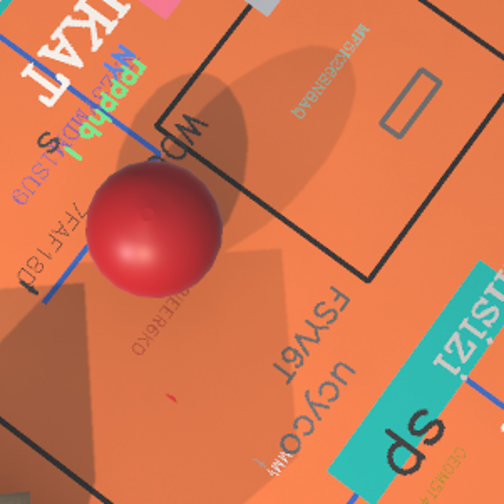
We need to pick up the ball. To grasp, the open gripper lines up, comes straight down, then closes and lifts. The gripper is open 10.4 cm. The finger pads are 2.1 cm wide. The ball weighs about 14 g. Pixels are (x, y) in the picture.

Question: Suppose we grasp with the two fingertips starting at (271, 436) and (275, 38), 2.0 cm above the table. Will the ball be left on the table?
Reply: Yes.
